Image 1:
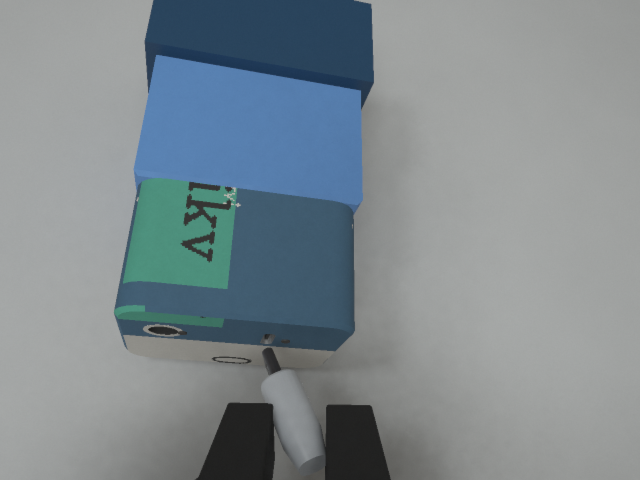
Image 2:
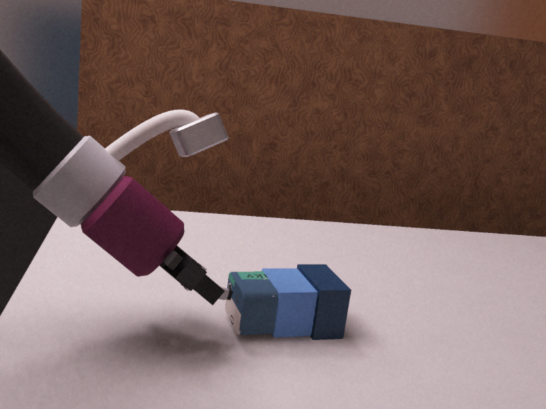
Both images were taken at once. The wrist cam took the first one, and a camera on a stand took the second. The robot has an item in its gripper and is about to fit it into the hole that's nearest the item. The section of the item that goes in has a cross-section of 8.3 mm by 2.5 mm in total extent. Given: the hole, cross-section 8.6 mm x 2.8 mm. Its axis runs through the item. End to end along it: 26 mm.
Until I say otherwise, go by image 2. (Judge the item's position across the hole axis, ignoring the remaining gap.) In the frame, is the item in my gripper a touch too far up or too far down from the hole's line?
up
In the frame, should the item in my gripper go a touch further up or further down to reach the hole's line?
down
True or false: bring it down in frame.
True
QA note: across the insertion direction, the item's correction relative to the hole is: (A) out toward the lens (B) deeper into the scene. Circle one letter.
B
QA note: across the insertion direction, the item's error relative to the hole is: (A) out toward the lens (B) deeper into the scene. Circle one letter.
A
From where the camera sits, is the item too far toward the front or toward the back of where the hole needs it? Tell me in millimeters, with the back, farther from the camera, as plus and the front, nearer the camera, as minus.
-1 mm
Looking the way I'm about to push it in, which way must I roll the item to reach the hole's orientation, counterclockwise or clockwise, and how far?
Clockwise, 13.2°.
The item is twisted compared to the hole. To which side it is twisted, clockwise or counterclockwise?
Counterclockwise
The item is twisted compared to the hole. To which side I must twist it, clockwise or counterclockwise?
Clockwise
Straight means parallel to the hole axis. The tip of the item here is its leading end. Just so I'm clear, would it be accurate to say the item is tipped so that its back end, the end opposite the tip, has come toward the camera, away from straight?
Yes
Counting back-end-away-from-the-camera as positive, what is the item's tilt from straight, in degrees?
-27.9 degrees
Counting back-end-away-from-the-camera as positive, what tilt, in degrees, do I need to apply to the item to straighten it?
27.9 degrees
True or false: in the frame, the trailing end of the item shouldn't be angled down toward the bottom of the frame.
False
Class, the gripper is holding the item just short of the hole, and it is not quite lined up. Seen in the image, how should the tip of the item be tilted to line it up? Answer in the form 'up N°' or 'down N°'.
up 10.9°
